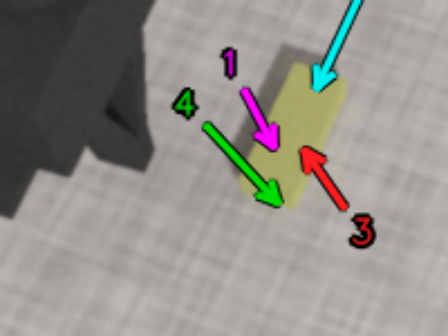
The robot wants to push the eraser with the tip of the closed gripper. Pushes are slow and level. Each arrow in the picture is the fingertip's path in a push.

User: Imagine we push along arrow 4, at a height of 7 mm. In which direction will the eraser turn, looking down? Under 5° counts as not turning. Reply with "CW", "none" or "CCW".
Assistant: CCW
